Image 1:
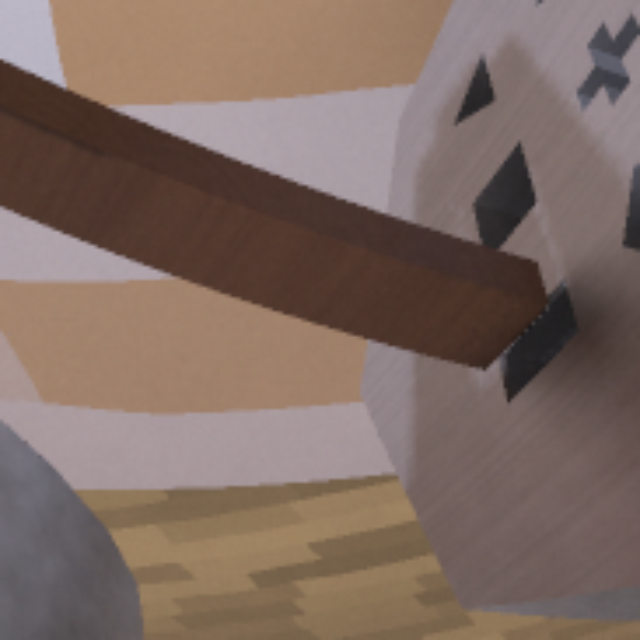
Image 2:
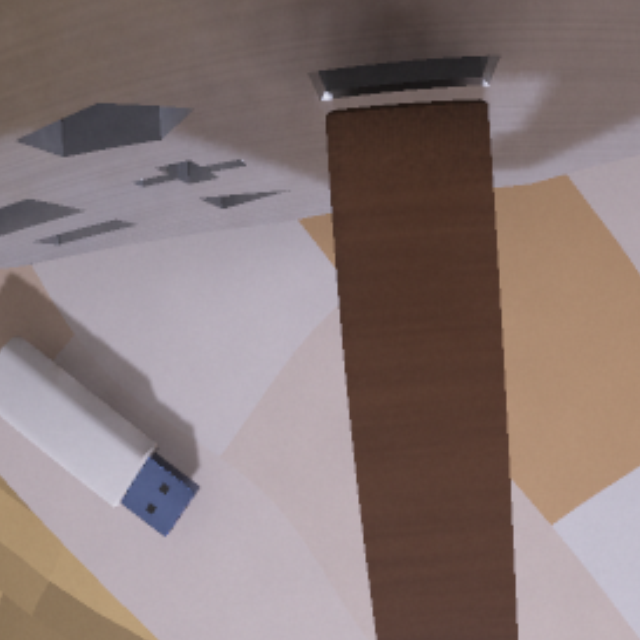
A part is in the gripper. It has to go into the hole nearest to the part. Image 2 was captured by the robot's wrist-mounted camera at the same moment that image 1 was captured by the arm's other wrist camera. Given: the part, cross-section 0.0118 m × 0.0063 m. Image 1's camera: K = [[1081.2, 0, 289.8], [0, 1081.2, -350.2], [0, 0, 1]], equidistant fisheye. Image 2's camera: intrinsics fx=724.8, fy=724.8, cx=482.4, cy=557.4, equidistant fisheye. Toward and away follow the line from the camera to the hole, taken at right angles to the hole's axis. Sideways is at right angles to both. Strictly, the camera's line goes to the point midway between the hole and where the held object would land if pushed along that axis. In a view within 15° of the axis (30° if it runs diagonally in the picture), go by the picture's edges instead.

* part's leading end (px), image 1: (515, 317)
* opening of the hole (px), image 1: (536, 342)
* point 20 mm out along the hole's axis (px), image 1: (365, 298)
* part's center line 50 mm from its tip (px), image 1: (62, 161)
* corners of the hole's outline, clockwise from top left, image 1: (562, 284), (574, 330), (509, 397), (500, 352)
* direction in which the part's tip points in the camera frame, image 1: [0.89, 0.44, 0.10]
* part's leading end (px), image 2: (406, 111)
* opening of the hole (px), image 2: (404, 76)
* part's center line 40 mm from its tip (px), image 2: (443, 597)
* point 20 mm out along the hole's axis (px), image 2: (428, 338)
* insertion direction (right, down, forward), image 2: [-0.08, -0.93, -0.36]
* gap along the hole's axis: 2.0 mm
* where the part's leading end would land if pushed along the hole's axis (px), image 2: (404, 88)
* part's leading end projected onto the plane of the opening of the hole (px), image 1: (531, 321)

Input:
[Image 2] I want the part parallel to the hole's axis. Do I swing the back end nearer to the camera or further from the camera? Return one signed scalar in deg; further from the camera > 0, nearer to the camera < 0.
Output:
0

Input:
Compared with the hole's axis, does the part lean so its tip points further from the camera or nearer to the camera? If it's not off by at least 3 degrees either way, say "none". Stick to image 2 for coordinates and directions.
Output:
none

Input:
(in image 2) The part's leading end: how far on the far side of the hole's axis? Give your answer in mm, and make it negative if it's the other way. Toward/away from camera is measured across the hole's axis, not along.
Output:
+3.1

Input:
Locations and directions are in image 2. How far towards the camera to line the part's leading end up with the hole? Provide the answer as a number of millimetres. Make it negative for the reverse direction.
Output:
+3.1

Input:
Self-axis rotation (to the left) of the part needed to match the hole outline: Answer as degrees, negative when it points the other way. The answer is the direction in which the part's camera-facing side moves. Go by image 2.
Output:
-1

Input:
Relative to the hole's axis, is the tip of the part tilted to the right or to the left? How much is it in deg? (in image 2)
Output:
right, 1 degree

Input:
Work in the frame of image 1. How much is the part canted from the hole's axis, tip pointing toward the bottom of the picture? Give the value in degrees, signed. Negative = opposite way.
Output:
+1

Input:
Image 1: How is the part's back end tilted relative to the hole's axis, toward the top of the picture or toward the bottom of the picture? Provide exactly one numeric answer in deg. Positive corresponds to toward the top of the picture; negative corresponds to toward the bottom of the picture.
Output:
+1

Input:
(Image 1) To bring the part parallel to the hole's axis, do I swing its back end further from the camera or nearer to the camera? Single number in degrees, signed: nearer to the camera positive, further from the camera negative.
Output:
-1

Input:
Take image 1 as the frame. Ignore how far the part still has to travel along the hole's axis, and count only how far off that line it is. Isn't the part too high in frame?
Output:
Yes

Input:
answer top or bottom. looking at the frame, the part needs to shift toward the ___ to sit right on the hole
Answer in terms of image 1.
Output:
bottom
